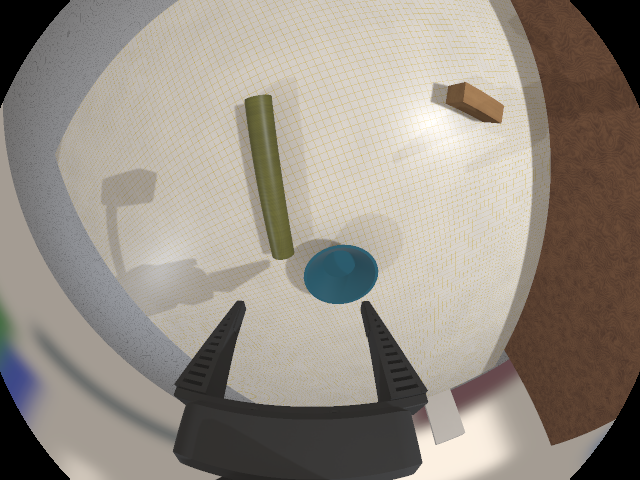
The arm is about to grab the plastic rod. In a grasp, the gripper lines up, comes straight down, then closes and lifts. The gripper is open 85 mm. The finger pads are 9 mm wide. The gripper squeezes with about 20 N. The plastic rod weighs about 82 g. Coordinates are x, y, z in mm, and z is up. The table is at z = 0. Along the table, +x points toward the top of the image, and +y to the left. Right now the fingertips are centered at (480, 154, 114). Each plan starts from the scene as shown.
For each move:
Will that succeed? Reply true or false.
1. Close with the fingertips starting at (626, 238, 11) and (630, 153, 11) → true
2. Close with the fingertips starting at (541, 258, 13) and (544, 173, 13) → true
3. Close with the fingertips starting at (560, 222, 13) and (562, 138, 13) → true
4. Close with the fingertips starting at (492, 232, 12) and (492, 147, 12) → true
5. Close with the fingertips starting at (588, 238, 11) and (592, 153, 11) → true
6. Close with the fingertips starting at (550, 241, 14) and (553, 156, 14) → true
